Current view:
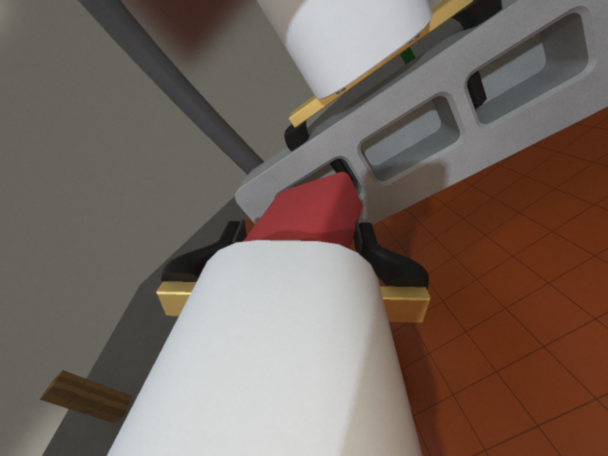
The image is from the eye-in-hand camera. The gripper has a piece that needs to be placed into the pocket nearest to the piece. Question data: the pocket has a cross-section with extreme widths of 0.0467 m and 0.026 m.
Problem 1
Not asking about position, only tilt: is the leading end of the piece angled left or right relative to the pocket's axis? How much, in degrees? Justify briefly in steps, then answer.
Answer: Leading end at [318, 201]
30 mm back along its center line: [301, 234]
If it were straight, that would be at [316, 228]
The difference has a component of 14.8 px left
At about 2.09 px/mm, that's 14.8 / 2.09 = 7.1 mm
Its back end leans asin(7.1 / 30) = 14° that way, so its leading end points right
So: Right, 14 degrees
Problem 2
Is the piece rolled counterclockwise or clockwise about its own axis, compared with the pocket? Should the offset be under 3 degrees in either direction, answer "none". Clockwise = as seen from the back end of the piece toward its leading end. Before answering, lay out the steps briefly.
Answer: Across its leading end, its midline runs from [308, 182] to [327, 218]
Matched to the pocket, that would run from [305, 183] to [329, 218]
So it's rolled about 8° clockwise
So: Clockwise
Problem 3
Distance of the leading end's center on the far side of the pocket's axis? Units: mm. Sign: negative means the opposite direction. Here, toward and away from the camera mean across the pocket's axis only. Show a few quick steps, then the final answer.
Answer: Leading end at [318, 201], pocket at [319, 196]
Gap along the axis ≈ 7.6 mm
Pushed straight in, it lands at [318, 195]
Its miss has a component of 0.5 px towards the camera
Scale that way ≈ 1.57 px/mm
Offset = 0.5 / 1.57 = 0.3 mm
So: -0.3
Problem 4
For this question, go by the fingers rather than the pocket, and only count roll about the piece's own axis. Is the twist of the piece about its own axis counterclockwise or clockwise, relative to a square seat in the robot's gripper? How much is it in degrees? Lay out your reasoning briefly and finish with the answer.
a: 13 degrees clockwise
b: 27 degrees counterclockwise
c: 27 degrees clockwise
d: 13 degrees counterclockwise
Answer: Across its leading end, its midline runs from [308, 182] to [327, 218]
Square in the fingers, that would run from [318, 181] to [317, 218]
So it's rolled about 27° counterclockwise
So: b
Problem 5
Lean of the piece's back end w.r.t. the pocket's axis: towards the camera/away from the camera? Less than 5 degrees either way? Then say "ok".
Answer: Away
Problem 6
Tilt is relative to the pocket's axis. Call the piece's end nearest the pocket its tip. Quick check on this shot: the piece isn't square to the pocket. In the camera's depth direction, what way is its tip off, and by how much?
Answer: Toward the camera, 9°
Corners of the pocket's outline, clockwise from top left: [274, 198], [342, 156], [365, 193], [299, 230]
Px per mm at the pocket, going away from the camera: 1.6
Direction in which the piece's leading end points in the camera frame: [0.31, -0.61, 0.73]
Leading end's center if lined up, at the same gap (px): [318, 201]
